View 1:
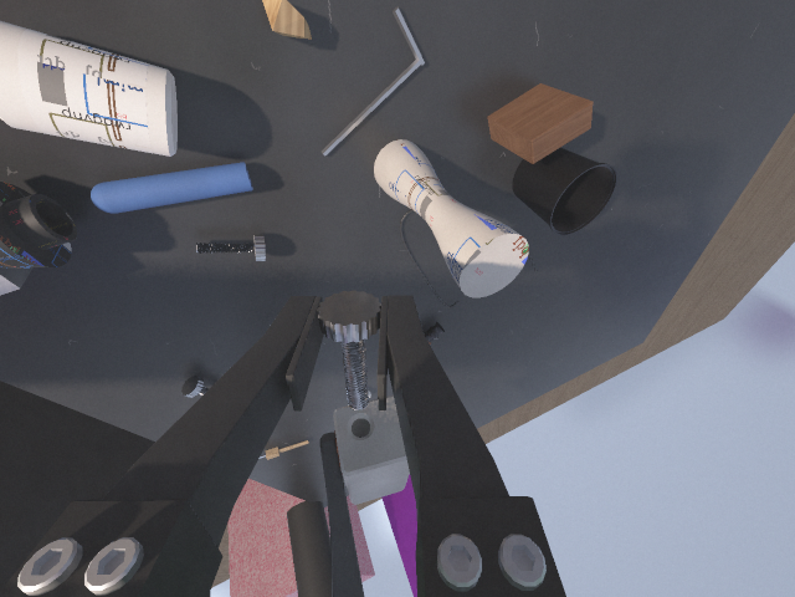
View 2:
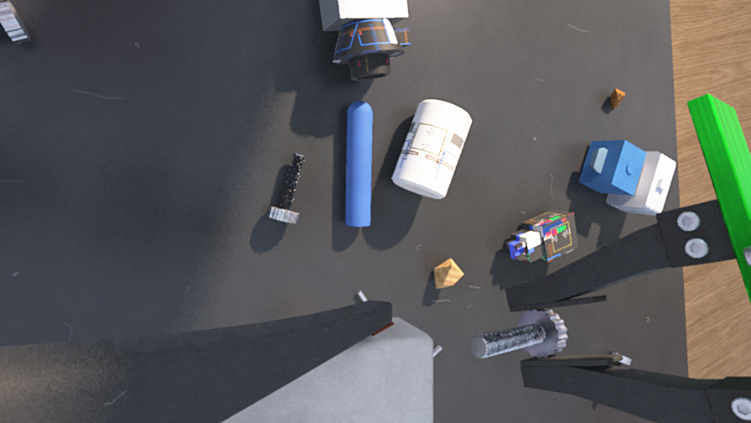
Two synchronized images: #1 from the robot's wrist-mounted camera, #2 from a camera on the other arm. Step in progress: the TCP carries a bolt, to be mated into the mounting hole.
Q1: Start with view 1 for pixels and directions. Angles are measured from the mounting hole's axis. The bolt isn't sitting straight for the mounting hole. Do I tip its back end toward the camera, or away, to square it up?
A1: Toward
